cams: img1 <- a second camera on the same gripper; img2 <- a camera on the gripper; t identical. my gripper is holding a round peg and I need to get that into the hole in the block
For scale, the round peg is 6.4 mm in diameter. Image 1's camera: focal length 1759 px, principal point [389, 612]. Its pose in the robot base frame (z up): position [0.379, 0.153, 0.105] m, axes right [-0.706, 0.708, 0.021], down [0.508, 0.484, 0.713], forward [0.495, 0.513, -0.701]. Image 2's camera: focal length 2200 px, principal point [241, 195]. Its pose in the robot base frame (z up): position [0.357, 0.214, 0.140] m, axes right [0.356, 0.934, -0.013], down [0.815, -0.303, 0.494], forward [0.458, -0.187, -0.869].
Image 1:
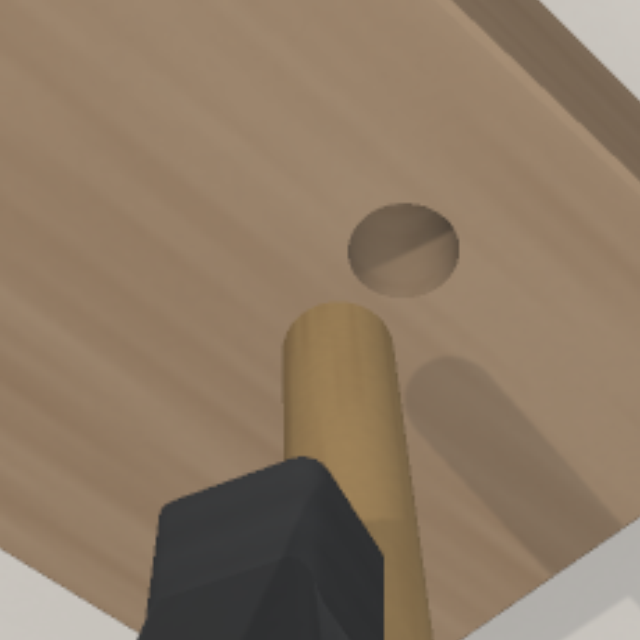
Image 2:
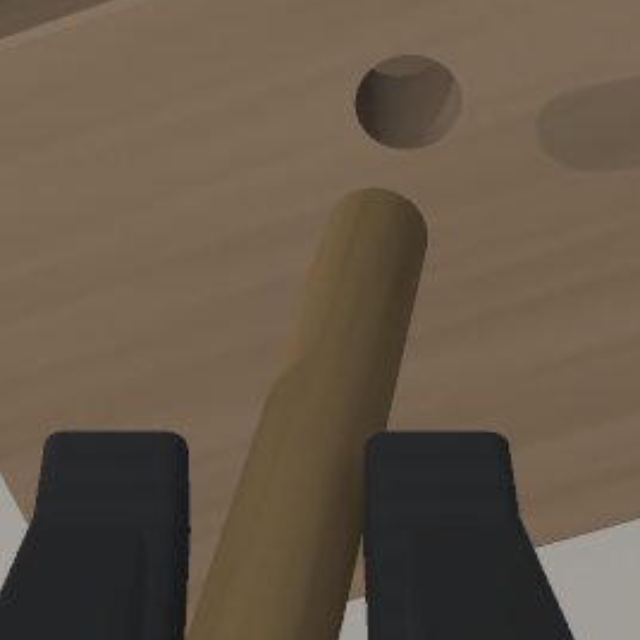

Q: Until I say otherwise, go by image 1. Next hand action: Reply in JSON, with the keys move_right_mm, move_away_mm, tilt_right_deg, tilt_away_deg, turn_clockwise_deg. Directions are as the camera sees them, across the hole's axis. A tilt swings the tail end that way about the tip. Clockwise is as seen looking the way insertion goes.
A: {"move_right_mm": 4.0, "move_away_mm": 0.9, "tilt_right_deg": -2, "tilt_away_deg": 11, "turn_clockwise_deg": 0}
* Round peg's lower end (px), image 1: [338, 353]
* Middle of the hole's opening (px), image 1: [403, 251]
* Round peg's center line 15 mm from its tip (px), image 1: [348, 487]
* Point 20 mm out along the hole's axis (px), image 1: [413, 463]
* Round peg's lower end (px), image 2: [376, 235]
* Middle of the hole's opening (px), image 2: [408, 102]
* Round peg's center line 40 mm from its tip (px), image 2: [274, 598]
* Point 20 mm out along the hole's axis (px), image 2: [426, 263]
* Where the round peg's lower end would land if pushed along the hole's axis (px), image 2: [369, 147]
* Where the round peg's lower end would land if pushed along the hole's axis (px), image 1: [338, 240]
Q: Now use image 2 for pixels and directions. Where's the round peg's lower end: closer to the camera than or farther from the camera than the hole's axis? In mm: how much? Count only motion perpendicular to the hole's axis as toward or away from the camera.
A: Farther, 3 mm
